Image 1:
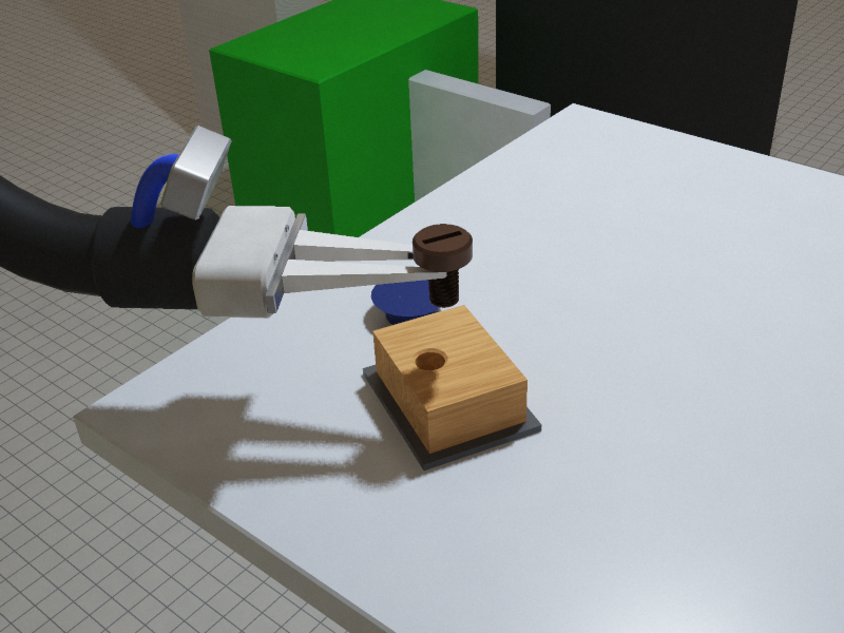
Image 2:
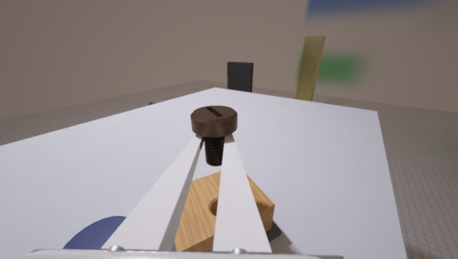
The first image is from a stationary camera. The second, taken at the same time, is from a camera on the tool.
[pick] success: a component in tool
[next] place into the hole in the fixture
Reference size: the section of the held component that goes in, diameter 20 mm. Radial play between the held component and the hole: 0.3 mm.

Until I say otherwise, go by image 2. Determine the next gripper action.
Shift the component 2.3 mm to the right and 11.1 mm nearer to the camera. Then guide it straight in.
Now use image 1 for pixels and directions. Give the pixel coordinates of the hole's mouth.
[430, 359]
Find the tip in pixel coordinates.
[444, 299]
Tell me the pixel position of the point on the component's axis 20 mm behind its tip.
[443, 274]
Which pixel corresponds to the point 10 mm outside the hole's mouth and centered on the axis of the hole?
[429, 347]
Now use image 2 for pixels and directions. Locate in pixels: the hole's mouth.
[220, 206]
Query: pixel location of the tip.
[216, 160]
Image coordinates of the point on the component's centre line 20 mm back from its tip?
[215, 141]
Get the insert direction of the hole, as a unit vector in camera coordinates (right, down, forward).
[0.01, 0.90, 0.43]
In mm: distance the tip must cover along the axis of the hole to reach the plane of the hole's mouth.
46.9 mm
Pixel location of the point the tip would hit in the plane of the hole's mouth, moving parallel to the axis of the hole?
[218, 197]
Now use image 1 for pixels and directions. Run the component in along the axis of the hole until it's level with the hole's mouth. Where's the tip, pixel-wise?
[446, 356]
